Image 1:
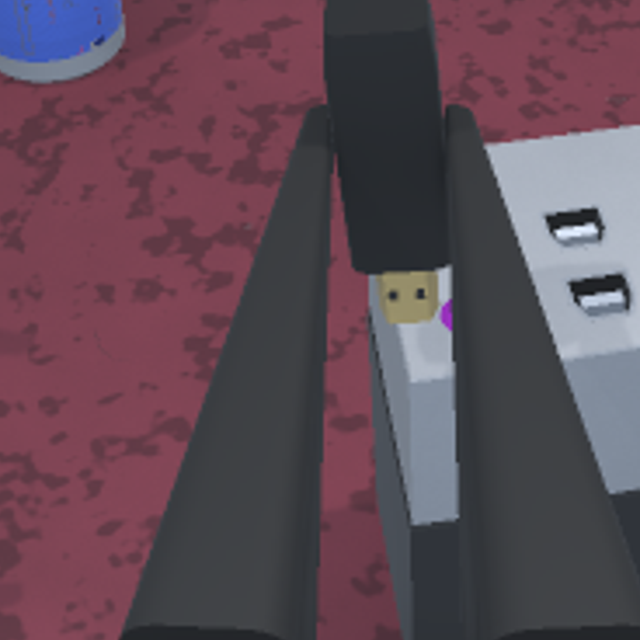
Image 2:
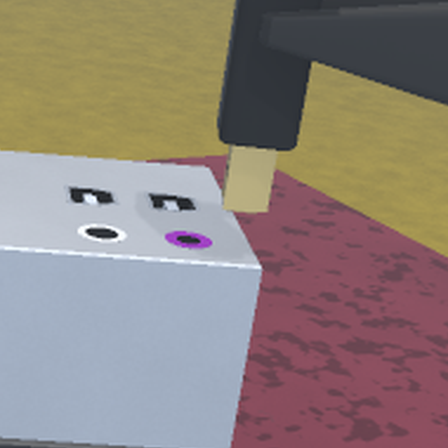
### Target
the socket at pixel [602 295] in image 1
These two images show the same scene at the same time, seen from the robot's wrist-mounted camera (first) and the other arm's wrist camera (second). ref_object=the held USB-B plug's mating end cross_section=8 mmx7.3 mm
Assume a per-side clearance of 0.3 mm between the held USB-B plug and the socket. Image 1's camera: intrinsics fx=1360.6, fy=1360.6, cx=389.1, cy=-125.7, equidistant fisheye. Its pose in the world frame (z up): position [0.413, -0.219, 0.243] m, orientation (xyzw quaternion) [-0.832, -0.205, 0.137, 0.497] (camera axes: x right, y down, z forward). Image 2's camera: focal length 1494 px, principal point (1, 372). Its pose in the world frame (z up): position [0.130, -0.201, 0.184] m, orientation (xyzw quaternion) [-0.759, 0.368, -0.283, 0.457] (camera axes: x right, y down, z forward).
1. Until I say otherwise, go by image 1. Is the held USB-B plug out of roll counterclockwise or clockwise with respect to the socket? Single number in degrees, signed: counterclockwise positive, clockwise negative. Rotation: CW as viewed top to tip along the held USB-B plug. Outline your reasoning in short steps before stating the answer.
Across its tip, its midline runs from (380, 307) to (439, 303)
Matched to the socket, that would run from (380, 310) to (438, 300)
So it's rolled about 8° clockwise
Answer: -8

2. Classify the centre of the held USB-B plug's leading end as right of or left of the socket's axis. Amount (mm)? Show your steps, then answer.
Tip at (409, 305), socket at (602, 295)
Gap along the axis ≈ 10.4 mm
Pushed straight in, it lands at (410, 355)
Its miss has a component of 188.5 px left
Scale that way ≈ 6.96 px/mm
Offset = 188.5 / 6.96 = 27.1 mm
Answer: 27.1 mm left

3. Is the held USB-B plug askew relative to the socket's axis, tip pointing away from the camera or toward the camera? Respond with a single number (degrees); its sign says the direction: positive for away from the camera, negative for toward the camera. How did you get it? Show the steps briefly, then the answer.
If it were straight, the held USB-B plug would be seen about 44° from end-on
It's seen about 44° from end-on
Its top leans 44 - 44 = 0°
Answer: 0

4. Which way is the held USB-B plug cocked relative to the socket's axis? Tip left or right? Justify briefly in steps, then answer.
Tip at (409, 305)
30 mm back along its center line: (390, 134)
If it were straight, that would be at (405, 135)
The difference has a component of 15.9 px left
At about 8.16 px/mm, that's 15.9 / 8.16 = 1.9 mm
Its top leans asin(1.9 / 30) = 4° that way, so its tip points right
Answer: right

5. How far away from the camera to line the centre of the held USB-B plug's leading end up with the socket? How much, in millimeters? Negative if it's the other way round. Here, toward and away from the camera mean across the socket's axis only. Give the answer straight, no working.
13.4
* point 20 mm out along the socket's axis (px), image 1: (612, 195)
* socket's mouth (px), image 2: (172, 202)
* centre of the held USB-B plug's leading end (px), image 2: (244, 204)
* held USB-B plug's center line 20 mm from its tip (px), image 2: (263, 87)
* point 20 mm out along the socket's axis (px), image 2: (188, 97)
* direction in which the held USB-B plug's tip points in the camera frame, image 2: [-0.08, 0.87, 0.48]
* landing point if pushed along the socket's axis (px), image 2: (234, 262)
